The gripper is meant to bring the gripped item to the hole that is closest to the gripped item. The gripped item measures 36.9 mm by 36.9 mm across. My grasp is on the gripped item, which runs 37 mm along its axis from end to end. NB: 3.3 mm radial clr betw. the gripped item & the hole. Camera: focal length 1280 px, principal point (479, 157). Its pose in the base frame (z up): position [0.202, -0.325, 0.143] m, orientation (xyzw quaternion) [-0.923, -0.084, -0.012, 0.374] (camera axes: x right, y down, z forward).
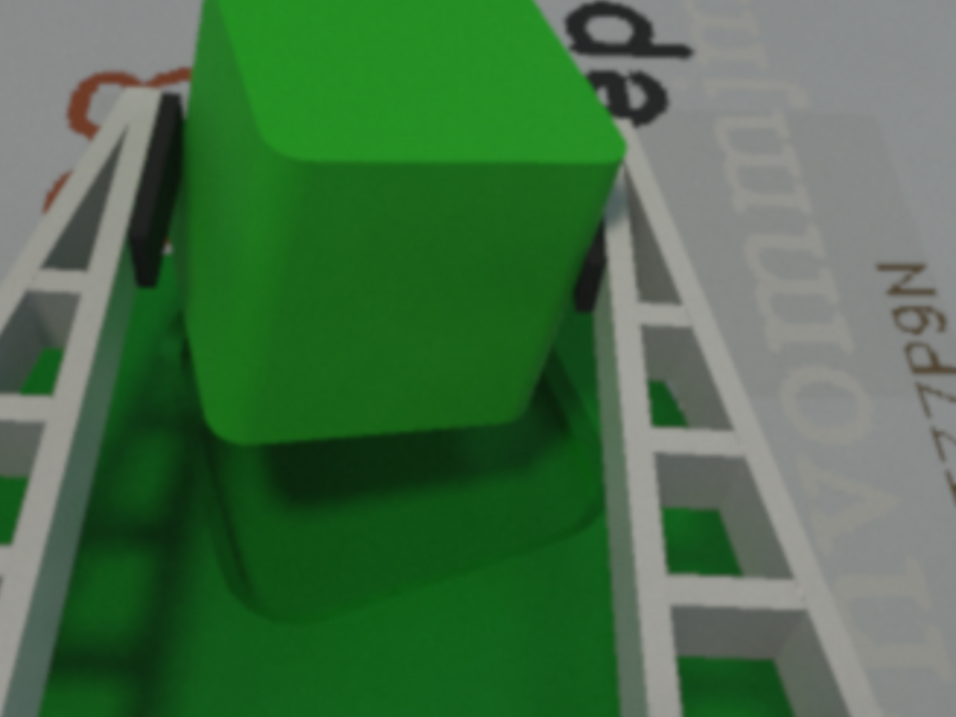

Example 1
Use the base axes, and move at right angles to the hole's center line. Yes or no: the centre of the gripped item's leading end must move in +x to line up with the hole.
Yes

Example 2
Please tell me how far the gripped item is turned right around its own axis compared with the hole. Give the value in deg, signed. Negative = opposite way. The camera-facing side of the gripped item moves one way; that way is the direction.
-5

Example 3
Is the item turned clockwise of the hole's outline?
Yes.

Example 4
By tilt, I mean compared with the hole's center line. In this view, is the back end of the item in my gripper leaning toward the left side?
No

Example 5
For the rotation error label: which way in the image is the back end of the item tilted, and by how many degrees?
Right, 10°

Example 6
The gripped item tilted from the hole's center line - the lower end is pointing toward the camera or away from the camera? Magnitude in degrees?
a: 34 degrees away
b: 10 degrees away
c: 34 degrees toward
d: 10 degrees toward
d

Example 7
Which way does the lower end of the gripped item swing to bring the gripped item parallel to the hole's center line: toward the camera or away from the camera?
Away

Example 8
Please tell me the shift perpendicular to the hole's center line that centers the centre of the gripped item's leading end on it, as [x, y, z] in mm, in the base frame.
[5.9, -3.5, 0.0]

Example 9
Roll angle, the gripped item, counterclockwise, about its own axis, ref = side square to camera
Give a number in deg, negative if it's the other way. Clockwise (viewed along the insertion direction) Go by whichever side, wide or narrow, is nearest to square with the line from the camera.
24

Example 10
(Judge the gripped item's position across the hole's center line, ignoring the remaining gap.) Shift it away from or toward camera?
Toward

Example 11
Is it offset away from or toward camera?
Away

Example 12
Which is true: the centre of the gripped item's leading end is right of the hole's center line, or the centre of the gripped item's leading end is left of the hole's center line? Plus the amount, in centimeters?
0.5 cm left

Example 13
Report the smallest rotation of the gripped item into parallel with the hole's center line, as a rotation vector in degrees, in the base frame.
[12, -8, 0]

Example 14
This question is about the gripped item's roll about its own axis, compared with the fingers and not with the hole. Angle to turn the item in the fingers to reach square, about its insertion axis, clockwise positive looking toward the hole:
+18°

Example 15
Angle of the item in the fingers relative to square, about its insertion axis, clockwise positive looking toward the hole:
-18°
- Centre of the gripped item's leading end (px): (342, 313)
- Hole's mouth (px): (382, 405)
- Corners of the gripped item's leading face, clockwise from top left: (163, 214), (442, 211), (537, 420), (211, 447)
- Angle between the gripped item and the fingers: 101 degrees
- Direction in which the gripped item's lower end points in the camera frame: [-0.25, 0.79, 0.56]
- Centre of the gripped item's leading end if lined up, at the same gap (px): (385, 345)
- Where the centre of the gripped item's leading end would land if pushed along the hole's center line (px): (341, 373)
